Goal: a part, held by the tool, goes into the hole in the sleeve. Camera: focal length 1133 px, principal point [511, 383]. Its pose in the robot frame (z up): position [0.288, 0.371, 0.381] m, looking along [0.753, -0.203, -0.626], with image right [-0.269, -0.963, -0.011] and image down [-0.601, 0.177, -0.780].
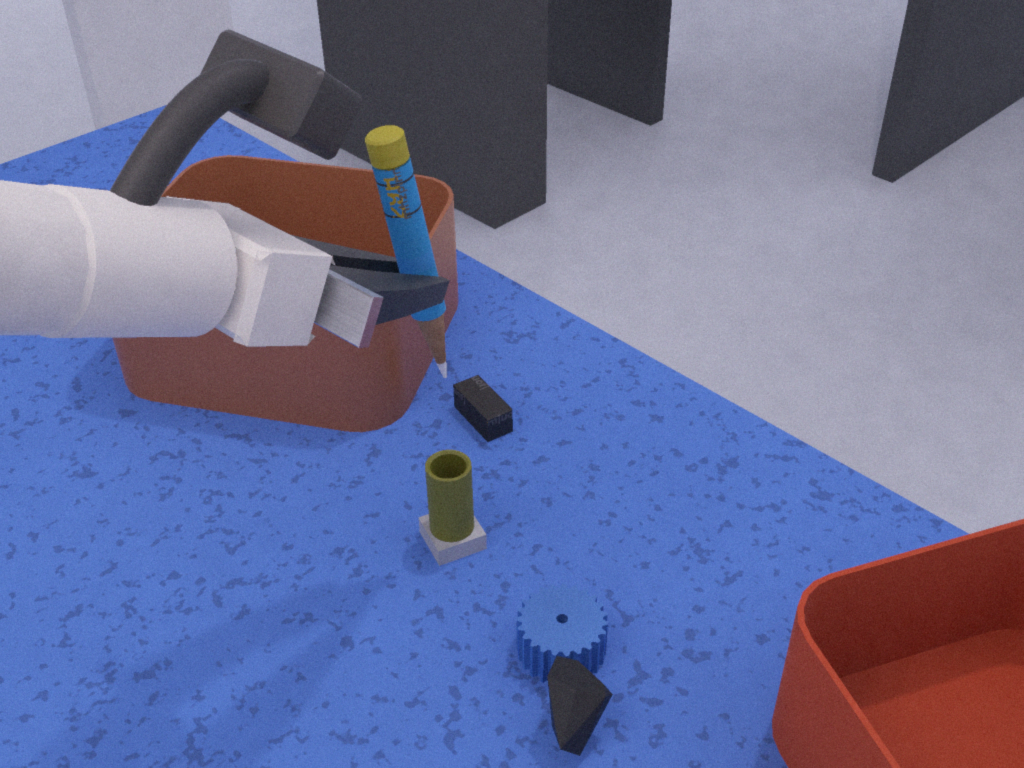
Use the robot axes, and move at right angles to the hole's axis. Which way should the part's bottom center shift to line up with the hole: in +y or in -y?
+y
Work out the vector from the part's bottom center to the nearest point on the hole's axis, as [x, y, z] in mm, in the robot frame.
[-0.5, 1.2, 0.0]
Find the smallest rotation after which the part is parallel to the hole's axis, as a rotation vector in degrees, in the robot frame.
[8, -2, 0]
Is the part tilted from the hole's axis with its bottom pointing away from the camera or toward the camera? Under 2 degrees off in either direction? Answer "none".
none
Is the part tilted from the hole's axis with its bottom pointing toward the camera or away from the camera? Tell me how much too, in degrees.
Toward, 1 degree
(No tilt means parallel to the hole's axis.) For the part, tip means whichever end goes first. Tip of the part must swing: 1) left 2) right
1
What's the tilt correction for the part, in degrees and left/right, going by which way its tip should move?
8° left
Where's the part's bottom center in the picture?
[445, 377]
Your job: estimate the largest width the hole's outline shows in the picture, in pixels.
36 px
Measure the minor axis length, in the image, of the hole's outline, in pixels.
25 px
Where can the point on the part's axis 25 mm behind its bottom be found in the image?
[433, 332]
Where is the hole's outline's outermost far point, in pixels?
[447, 452]
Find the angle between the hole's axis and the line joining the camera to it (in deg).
47 degrees
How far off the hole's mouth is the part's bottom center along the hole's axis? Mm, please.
52.9 mm
